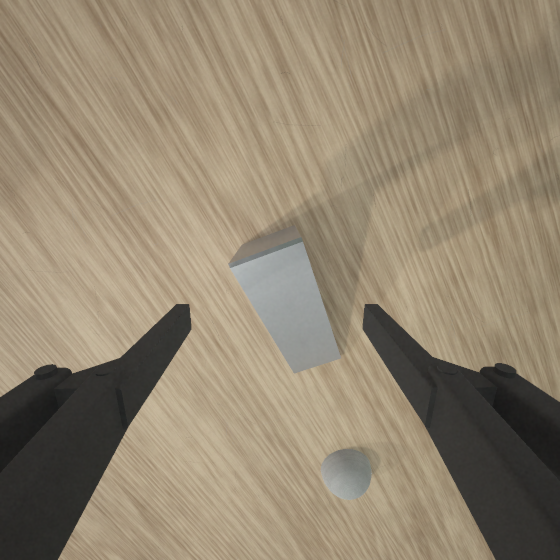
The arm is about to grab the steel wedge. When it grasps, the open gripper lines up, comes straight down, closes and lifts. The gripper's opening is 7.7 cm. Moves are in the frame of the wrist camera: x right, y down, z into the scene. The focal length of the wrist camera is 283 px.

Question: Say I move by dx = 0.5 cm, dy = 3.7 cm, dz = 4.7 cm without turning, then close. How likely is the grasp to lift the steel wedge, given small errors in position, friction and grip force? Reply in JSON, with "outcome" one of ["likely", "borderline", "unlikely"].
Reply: {"outcome": "unlikely"}
